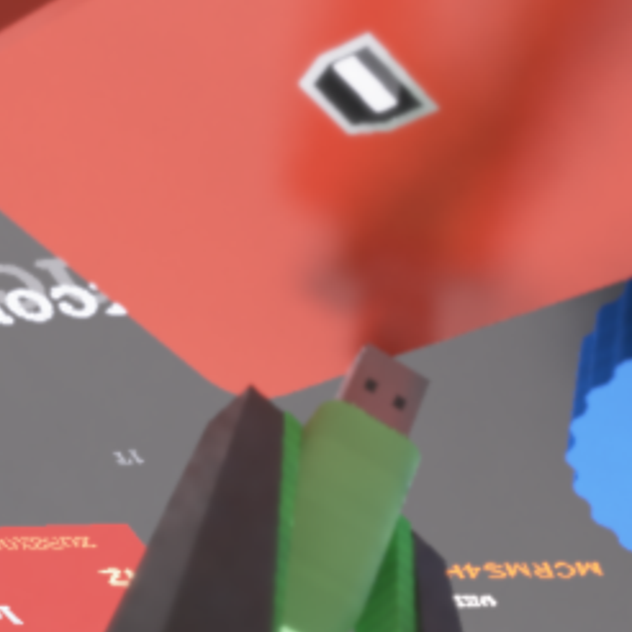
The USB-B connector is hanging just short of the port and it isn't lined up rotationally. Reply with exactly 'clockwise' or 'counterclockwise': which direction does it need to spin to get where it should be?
clockwise
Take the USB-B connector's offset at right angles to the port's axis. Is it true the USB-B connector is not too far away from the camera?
No
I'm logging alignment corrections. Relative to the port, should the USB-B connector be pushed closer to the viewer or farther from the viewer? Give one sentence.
It should be pushed closer to the viewer.
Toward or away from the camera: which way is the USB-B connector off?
Away from the camera
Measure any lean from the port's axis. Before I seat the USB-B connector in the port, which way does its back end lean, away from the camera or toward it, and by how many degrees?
Toward the camera, by 11.2 degrees.
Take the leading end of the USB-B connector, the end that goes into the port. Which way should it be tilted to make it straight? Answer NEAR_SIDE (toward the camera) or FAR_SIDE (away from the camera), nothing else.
NEAR_SIDE
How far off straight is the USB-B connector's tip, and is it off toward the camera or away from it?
11.2°, away from the camera
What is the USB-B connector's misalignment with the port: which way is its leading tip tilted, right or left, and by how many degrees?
Right, 7.7 degrees
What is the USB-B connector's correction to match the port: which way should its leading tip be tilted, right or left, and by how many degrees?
Left, 7.7 degrees
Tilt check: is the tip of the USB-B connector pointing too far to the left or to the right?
right
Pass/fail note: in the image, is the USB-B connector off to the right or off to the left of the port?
Off to the right
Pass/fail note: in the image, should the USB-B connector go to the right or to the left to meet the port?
To the left
